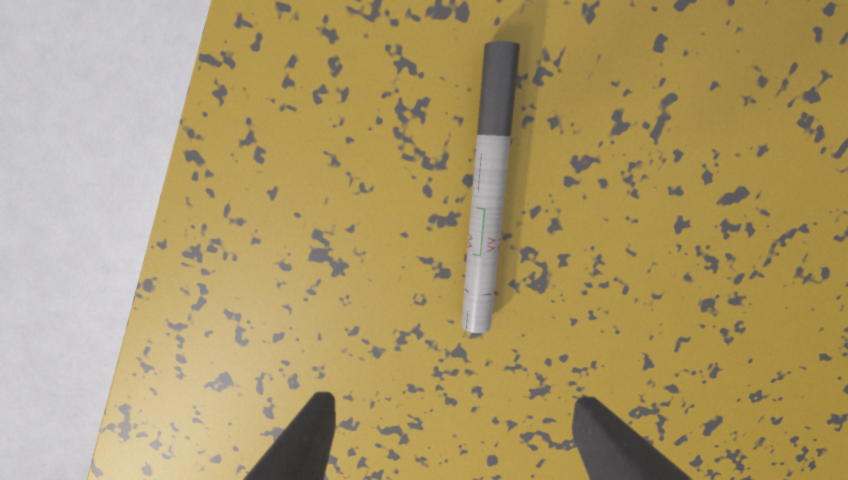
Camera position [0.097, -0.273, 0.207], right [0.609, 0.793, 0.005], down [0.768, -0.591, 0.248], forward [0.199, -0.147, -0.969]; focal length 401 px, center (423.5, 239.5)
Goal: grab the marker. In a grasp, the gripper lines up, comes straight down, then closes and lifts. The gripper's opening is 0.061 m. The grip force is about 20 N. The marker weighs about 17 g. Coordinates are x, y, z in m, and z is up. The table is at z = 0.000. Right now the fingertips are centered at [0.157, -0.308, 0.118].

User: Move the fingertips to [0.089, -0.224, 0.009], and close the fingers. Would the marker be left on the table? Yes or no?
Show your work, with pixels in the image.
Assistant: Open fingertips: [430, 53] and [563, 56]
Their height above the table: 0.009 m
Way in: clear.
The fingers overlap it by 0.008 m from their tips.
Width at the pads: 0.015 m
Once gripped, the pads press on it about 5° from head-on.
Weight: about 17 g
Center of mass: [488, 197], 0.066 m horizontally from the middle of where it's gripped
The pads can hold that.
Answer: No

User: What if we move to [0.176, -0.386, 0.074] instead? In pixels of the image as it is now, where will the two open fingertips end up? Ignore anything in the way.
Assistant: [241, 473] and [393, 475]

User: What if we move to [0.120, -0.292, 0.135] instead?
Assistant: [258, 292] and [574, 299]

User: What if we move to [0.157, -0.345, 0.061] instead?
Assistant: [296, 365] and [445, 368]

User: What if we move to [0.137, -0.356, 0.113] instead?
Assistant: [164, 440] and [384, 444]

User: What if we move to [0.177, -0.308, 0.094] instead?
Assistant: [392, 405] and [579, 409]

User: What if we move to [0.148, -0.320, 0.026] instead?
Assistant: [346, 284] and [473, 287]

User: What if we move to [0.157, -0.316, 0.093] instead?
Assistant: [332, 373] and [523, 376]
